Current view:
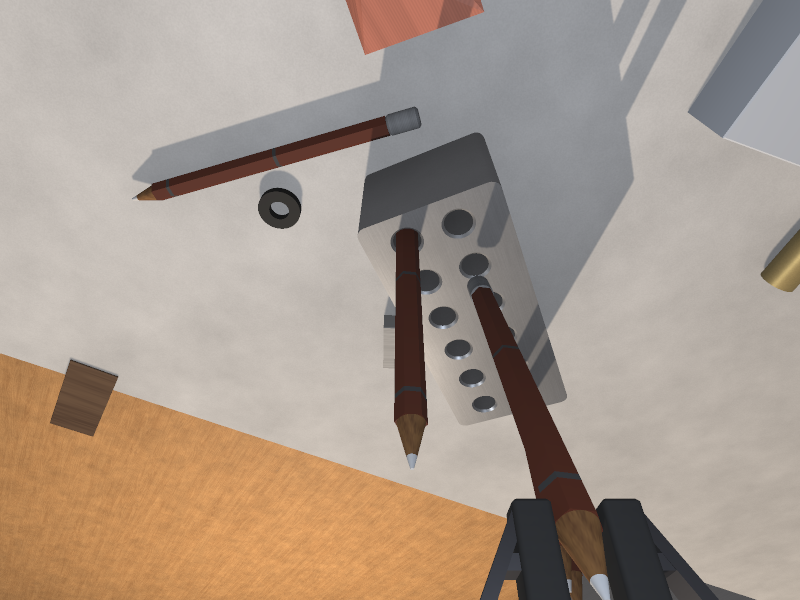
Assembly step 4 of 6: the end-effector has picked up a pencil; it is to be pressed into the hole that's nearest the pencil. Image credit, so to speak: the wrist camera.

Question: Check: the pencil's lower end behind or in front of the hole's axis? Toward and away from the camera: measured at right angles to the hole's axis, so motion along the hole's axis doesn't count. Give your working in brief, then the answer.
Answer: Leading end at (477, 285), hole at (475, 266)
Gap along the axis ≈ 7.3 mm
Pushed straight in, it lands at (475, 274)
Its miss has a component of 8.8 px away from the viewer
Scale that way ≈ 1.88 px/mm
Offset = 8.8 / 1.88 = 4.7 mm
So: behind
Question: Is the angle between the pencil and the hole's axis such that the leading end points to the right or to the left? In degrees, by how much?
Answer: 4 degrees left
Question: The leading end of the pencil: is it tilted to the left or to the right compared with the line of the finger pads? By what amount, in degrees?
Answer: 1 degree right
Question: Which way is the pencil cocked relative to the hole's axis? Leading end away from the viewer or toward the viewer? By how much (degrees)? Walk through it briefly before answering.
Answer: Leading end at (477, 285)
50 mm back along its center line: (497, 334)
If it were straight, that would be at (495, 373)
The difference has a component of 32.5 px toward the viewer
At about 2.1 px/mm, that's 32.5 / 2.1 = 15.5 mm
Its back end leans asin(15.5 / 50) = 18° that way, so its leading end points away from the viewer
So: 18 degrees away
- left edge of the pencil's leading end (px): (469, 287)
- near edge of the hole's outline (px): (473, 255)
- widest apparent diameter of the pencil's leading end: 17 px
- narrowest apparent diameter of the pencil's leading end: 16 px
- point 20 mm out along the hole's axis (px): (481, 295)
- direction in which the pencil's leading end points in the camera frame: [0.02, -0.35, 0.94]
